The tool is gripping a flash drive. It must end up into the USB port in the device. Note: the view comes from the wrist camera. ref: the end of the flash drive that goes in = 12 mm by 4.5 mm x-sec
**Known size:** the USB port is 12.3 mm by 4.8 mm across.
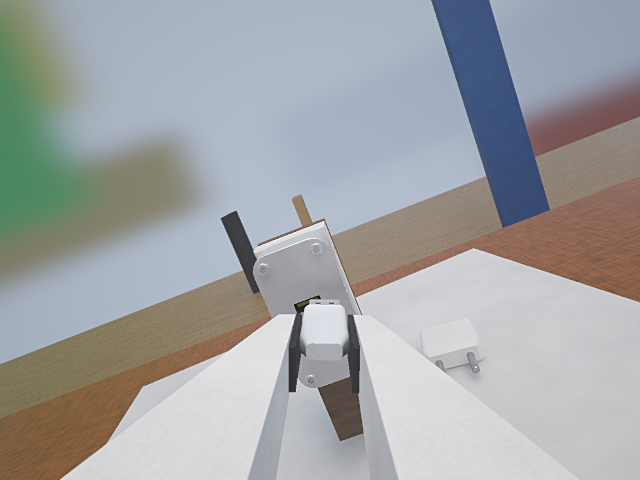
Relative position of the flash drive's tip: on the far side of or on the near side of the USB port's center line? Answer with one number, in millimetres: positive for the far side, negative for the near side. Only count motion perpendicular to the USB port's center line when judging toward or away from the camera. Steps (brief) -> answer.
Tip at (324, 304), USB port at (308, 304)
Gap along the axis ≈ 15.3 mm
Pushed straight in, it lands at (324, 292)
Its miss has a component of 12.3 px to the near side
Scale that way ≈ 2.18 px/mm
Offset = 12.3 / 2.18 = 5.6 mm
=> -5.6
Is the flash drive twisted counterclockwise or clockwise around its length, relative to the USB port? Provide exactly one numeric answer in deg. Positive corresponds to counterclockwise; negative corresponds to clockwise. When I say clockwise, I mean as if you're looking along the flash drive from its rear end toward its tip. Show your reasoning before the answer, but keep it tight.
Across its tip, its midline runs from (309, 304) to (339, 304)
Matched to the USB port, that would run from (310, 310) to (338, 299)
So it's rolled about 22° clockwise
=> -22
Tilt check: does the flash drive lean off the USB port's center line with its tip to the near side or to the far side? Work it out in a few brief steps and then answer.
If it were straight, the flash drive would be seen about 20° from end-on
It's seen about 16° from end-on
Its rear end leans 20 - 16 = 4° to the near side, so its tip points to the far side
=> Far side
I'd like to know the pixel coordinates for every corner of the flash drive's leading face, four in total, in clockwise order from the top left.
(309, 299), (339, 299), (339, 310), (309, 310)
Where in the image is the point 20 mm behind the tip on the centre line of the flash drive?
(324, 320)
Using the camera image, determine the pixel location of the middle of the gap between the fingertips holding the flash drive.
(324, 332)
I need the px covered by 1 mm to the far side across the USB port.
2.2
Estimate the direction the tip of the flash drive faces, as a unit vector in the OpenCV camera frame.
[0.01, -0.13, 0.99]
